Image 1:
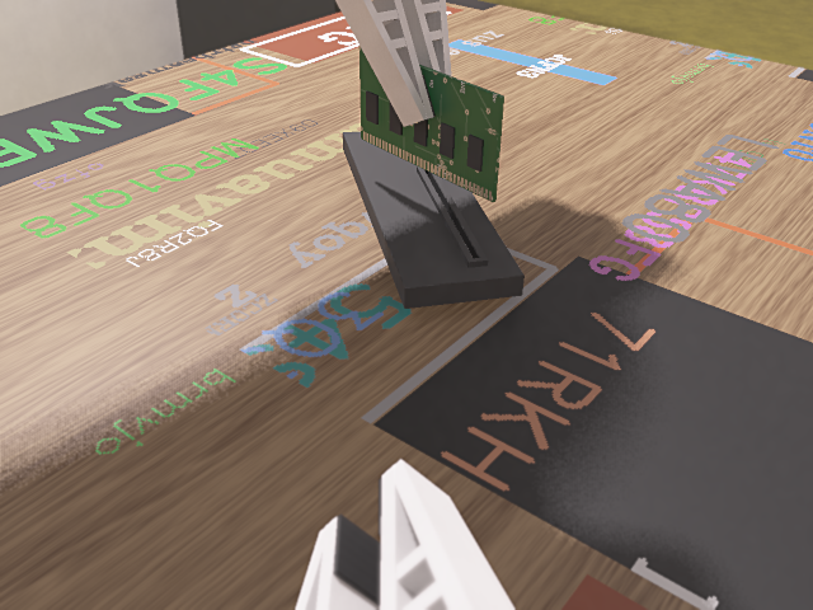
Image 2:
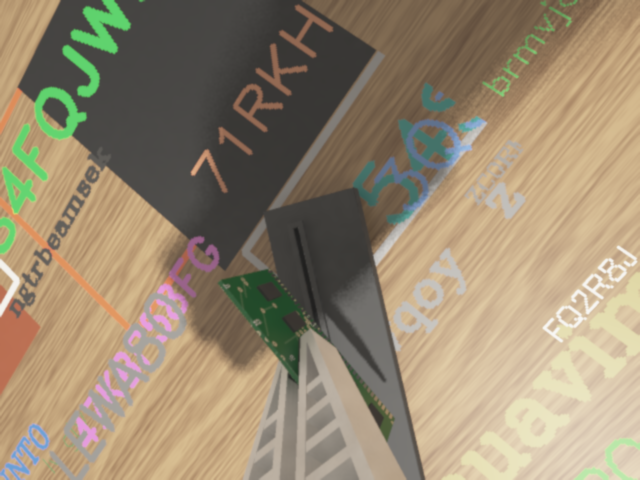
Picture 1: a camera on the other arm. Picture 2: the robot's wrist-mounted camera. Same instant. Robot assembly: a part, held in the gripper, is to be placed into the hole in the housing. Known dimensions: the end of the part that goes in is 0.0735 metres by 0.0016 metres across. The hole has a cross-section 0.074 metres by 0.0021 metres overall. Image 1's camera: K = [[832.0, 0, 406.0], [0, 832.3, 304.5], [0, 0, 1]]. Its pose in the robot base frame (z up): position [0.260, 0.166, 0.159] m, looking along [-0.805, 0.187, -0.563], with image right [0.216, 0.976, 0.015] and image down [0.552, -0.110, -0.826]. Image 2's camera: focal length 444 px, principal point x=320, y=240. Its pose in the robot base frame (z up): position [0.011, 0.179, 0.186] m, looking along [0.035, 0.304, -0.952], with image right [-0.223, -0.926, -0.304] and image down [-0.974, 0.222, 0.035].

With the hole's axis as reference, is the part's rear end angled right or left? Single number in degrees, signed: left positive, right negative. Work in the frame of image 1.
0
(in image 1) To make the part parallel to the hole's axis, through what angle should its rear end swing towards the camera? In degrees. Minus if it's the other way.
0
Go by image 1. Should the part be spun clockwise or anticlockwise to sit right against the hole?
clockwise
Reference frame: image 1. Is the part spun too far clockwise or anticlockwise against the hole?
anticlockwise
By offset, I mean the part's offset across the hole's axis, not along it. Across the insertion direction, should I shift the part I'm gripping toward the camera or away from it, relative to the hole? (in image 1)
I should shift it toward the camera.
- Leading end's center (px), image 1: x=423, y=168
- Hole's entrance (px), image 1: x=448, y=208
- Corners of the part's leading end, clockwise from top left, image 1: x=363, y=140, x=366, y=139, x=493, y=200, x=489, y=201
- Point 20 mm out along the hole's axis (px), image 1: x=451, y=159
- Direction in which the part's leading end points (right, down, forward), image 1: [-0.01, 0.83, 0.56]
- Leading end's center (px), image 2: x=328, y=341
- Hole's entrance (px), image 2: x=315, y=314
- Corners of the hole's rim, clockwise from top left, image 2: x=293, y=231, x=298, y=230, x=336, y=398, x=331, y=399
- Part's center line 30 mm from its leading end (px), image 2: x=302, y=365
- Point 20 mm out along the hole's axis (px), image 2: x=298, y=324
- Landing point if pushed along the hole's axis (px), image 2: x=337, y=333
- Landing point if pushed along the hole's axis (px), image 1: x=423, y=199
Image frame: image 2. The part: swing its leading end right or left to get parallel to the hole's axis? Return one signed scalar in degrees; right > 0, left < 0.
0
